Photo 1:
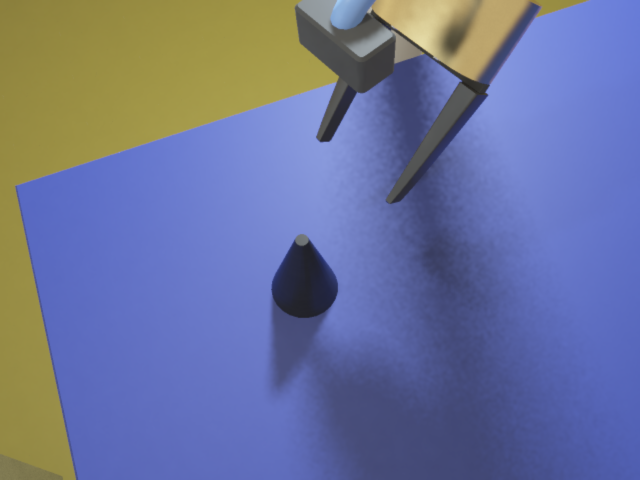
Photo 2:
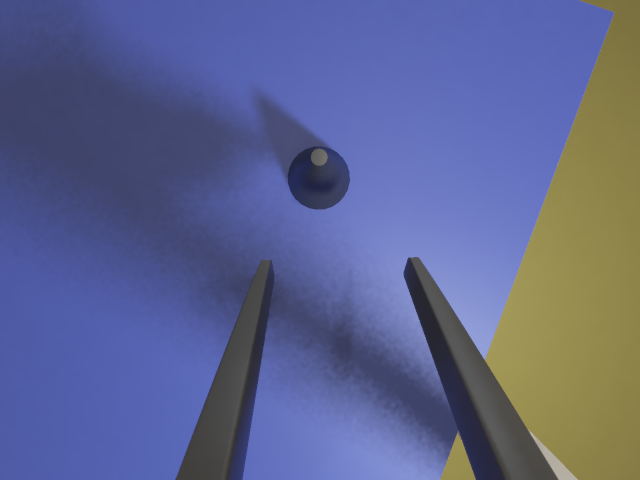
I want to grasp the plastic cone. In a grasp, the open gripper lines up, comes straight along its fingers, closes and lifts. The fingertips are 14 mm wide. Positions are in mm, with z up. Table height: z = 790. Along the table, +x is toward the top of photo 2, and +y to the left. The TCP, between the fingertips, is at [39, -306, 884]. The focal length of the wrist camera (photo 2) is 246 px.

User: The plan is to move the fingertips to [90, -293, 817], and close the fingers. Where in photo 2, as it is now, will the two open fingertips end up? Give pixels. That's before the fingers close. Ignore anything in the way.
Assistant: [270, 181] and [358, 179]

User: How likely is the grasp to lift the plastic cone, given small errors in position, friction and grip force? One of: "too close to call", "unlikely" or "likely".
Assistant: likely

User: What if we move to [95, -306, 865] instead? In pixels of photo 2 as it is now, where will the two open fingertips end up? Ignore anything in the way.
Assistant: [277, 160] and [396, 158]

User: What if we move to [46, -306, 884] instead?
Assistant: [272, 255] and [406, 252]

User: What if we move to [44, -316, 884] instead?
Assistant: [293, 258] and [425, 255]

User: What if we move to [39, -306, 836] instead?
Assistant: [285, 253] and [381, 251]

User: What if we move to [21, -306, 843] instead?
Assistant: [284, 281] and [383, 280]

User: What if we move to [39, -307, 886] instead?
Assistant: [274, 268] and [409, 266]

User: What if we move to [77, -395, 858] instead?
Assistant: [432, 195] and [543, 193]

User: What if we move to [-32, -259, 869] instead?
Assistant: [198, 385] and [311, 382]
